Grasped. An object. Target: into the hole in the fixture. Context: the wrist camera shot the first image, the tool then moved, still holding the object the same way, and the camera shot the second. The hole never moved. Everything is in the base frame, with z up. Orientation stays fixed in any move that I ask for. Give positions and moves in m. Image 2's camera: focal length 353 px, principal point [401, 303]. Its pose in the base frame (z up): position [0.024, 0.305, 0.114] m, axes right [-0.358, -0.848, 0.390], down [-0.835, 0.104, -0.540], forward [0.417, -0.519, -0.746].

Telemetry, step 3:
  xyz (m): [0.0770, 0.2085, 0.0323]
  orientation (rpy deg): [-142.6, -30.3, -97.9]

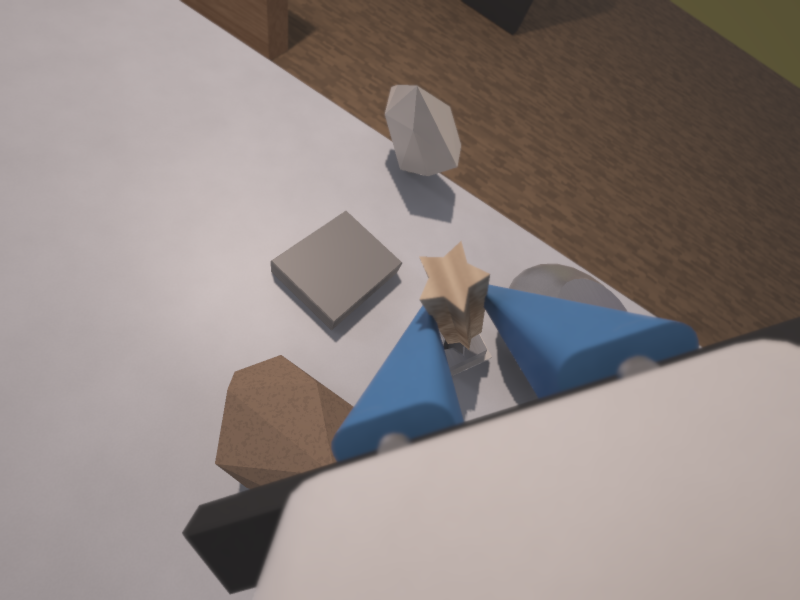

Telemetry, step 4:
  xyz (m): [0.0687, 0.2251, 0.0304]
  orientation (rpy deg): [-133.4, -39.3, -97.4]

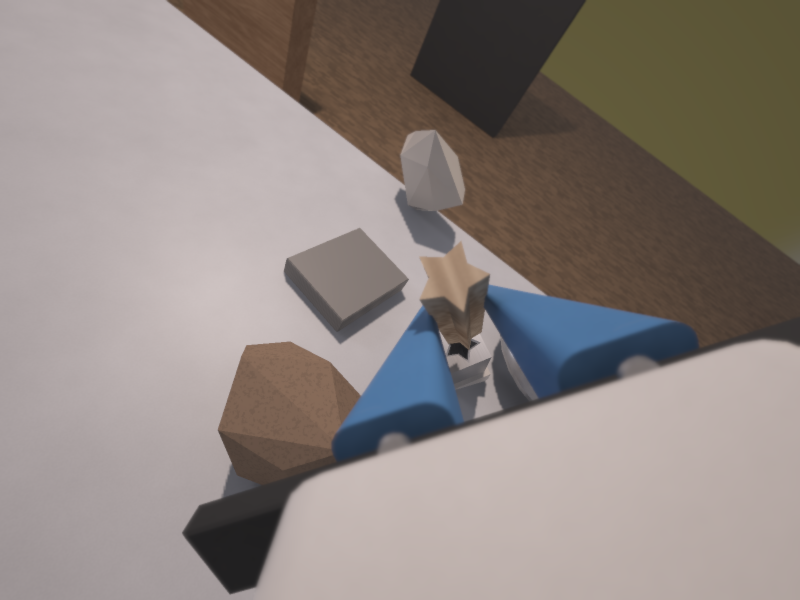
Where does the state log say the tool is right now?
[0.0687, 0.2251, 0.0304]
